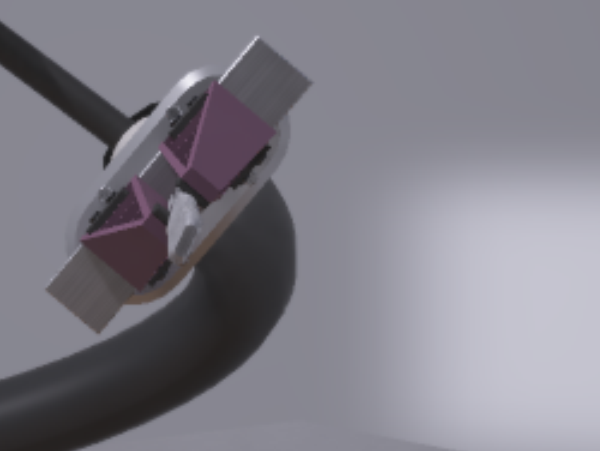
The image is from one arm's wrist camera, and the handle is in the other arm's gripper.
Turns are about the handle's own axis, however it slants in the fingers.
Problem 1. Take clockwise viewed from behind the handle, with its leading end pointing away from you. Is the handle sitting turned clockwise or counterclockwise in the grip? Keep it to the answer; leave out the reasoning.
clockwise
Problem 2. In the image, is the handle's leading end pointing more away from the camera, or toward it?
toward
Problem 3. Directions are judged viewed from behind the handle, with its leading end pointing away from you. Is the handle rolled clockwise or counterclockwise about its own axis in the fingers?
clockwise
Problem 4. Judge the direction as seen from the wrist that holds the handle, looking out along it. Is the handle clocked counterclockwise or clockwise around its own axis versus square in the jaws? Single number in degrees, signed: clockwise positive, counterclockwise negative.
16
